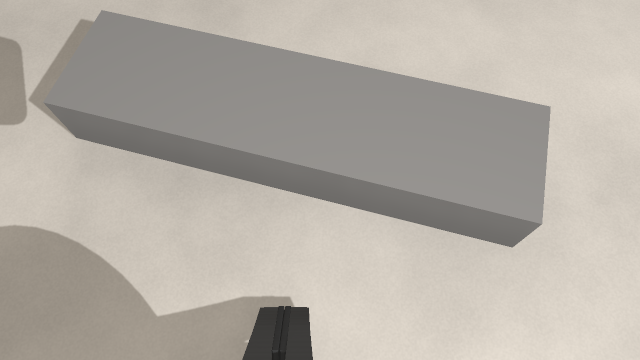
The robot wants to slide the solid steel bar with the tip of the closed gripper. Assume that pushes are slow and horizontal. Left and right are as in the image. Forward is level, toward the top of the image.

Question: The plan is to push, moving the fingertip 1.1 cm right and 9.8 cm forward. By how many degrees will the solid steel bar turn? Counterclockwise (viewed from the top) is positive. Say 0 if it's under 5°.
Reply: 39
